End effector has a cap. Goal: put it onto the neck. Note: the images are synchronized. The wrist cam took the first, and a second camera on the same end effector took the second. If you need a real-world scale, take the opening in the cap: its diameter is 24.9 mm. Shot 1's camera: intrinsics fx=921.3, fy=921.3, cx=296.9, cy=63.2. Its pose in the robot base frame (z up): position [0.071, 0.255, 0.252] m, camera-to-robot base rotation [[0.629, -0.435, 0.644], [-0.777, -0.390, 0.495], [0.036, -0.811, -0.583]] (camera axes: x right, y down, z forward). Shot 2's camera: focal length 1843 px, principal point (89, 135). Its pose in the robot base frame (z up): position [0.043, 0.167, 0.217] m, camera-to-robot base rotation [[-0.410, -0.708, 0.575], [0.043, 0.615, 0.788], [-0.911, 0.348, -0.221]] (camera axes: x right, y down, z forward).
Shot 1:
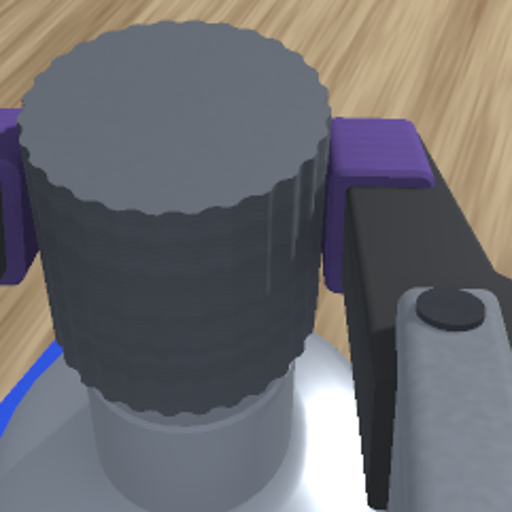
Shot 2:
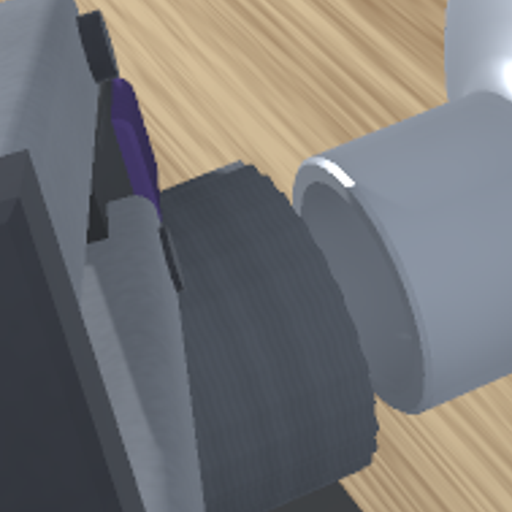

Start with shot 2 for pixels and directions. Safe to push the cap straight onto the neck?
Yes. It's lined up and straight, so guide it straight on.
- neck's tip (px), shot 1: (190, 334)
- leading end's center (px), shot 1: (187, 299)
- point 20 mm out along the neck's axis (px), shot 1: (183, 209)
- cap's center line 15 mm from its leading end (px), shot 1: (182, 202)
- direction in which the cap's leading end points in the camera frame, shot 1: [-0.04, 0.81, 0.58]
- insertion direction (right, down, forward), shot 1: [-0.04, 0.81, 0.58]
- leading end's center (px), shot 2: (295, 314)
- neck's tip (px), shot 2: (355, 287)
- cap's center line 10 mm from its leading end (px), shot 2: (192, 357)
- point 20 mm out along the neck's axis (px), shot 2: (150, 372)
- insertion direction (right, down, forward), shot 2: [0.91, -0.35, 0.22]
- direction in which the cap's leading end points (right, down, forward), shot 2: [0.91, -0.35, 0.22]
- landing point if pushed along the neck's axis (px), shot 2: (355, 289)
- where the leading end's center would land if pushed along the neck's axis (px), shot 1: (188, 334)
